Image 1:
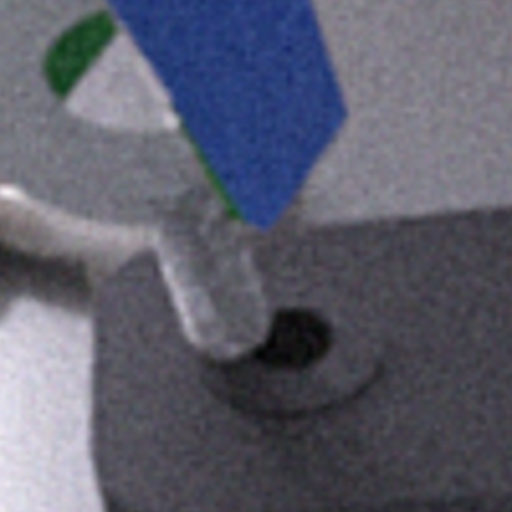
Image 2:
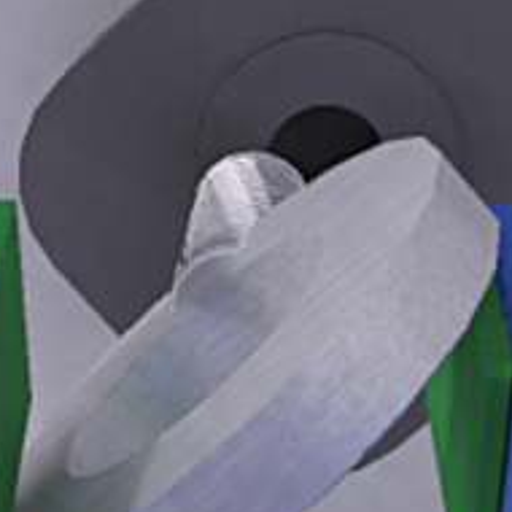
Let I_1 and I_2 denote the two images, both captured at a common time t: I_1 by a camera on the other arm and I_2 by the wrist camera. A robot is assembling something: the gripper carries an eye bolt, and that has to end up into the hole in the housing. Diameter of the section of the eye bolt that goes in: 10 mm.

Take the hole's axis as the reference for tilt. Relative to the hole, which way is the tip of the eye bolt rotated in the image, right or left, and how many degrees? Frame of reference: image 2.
Right, 4 degrees

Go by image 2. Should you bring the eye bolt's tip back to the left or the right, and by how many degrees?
The left, 4°

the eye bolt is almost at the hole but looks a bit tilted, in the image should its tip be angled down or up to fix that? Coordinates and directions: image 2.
its tip should be angled down.

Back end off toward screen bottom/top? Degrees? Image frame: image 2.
Toward screen bottom, 6°

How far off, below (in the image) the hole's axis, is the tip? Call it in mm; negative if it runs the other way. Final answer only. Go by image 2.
3.2

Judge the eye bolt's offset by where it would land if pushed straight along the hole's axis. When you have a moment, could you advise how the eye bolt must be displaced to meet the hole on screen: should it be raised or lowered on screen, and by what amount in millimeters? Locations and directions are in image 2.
Raised, 3.2 mm
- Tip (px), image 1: (230, 327)
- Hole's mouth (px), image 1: (289, 338)
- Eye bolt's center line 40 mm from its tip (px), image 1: (140, 70)
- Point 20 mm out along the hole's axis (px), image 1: (269, 207)
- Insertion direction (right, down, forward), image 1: [0.18, 0.86, 0.48]
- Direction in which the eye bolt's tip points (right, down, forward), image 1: [0.30, 0.81, 0.50]
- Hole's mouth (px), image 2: (326, 166)
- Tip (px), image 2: (253, 205)
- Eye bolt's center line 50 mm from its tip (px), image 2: (213, 451)
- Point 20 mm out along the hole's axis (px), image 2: (341, 208)
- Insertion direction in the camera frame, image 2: [0.00, -0.26, 0.97]
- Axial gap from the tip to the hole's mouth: 1.0 mm
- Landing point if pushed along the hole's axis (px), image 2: (253, 203)
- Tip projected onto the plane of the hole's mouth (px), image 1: (231, 333)

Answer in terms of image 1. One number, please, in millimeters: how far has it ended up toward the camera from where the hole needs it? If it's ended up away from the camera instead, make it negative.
-2.0 mm

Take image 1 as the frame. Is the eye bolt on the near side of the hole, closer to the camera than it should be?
No
